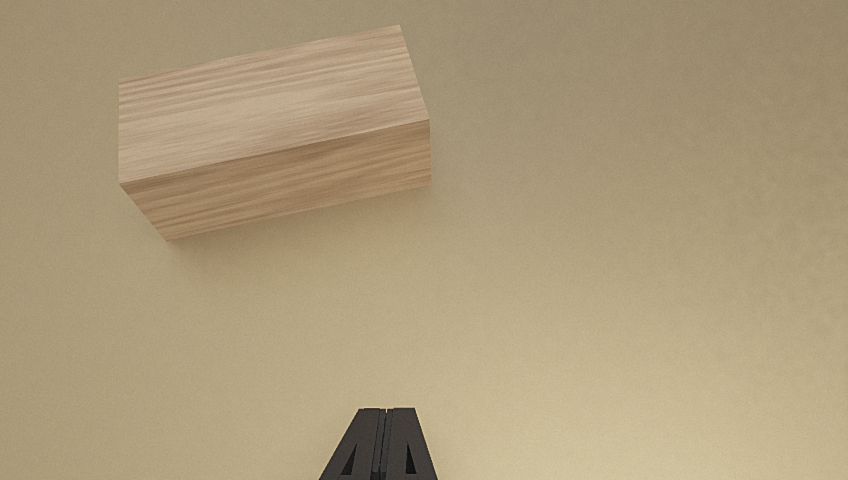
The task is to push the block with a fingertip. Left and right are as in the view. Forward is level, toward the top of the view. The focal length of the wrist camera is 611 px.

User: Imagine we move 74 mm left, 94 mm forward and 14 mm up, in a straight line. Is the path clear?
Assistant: No

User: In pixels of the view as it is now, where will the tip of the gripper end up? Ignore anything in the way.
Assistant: (93, 38)

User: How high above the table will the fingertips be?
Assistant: 23 mm
